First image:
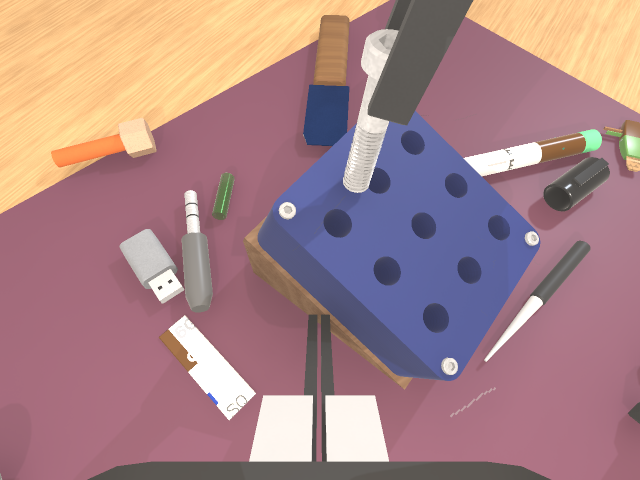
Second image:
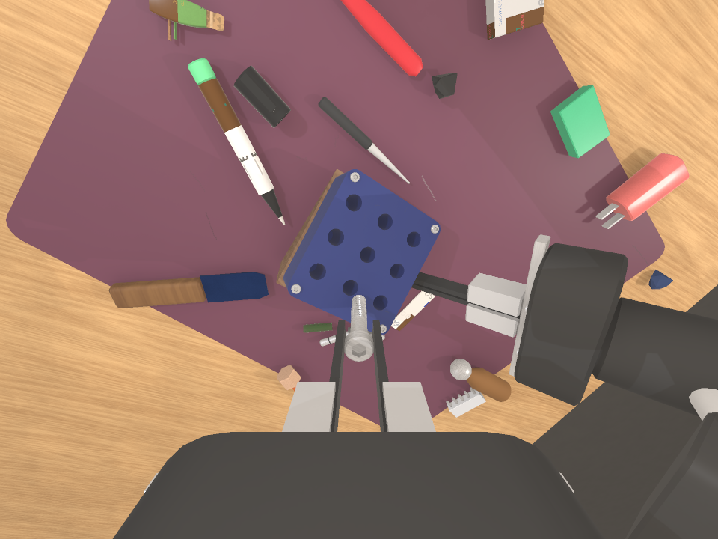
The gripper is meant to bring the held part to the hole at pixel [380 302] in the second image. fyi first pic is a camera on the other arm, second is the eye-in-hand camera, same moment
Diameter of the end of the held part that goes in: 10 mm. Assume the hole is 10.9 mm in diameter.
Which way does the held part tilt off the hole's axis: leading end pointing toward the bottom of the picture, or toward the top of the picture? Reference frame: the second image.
Up
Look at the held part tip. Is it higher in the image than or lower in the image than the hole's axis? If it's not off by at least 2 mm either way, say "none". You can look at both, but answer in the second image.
Higher
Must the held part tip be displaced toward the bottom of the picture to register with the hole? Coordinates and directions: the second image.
Yes
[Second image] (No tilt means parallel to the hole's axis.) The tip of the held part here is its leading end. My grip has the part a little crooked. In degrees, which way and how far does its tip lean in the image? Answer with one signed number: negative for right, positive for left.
-17°
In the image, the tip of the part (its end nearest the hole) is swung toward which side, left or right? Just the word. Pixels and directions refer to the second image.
right
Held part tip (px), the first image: (355, 183)
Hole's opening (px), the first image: (337, 223)
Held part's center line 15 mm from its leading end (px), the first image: (364, 153)
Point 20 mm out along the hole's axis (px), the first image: (358, 204)
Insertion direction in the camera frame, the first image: [-0.29, 0.24, 0.93]
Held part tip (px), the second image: (358, 301)
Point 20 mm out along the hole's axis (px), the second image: (392, 310)
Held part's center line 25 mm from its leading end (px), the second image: (358, 320)
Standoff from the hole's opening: 2 mm
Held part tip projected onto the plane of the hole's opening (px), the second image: (358, 300)
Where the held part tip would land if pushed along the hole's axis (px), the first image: (353, 185)
